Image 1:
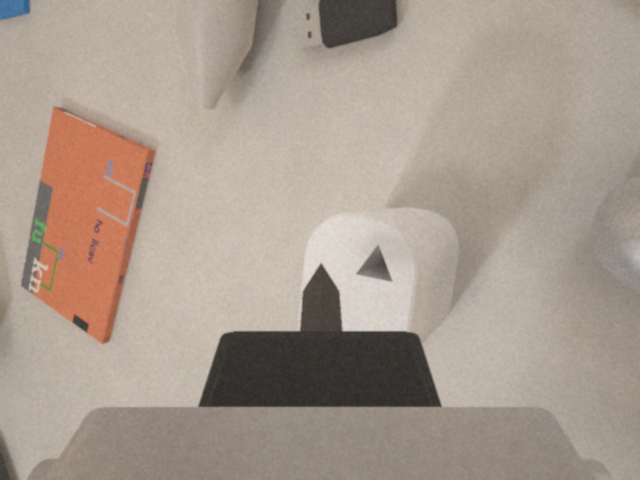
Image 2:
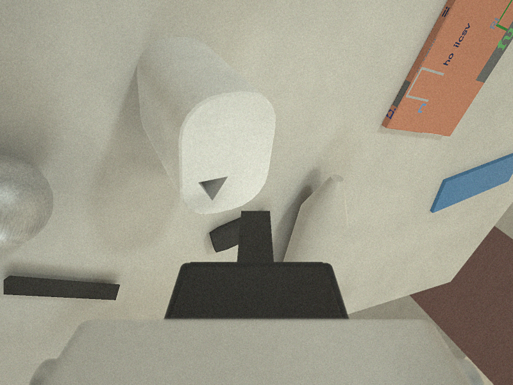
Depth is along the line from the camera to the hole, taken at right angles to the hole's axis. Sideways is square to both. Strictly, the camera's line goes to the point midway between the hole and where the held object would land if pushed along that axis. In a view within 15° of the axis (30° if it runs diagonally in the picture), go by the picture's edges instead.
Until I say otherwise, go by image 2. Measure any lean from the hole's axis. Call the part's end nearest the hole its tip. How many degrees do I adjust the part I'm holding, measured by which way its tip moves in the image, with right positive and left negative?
-16°

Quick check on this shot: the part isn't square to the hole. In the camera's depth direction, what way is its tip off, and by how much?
Away from the camera, 28°

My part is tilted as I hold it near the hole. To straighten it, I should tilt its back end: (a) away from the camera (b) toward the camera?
a

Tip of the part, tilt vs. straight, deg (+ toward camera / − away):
-28°

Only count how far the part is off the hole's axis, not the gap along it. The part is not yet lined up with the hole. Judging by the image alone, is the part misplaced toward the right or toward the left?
Toward the right

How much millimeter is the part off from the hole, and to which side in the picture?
5 mm to the right

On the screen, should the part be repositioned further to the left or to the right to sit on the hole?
It should be repositioned further to the left.
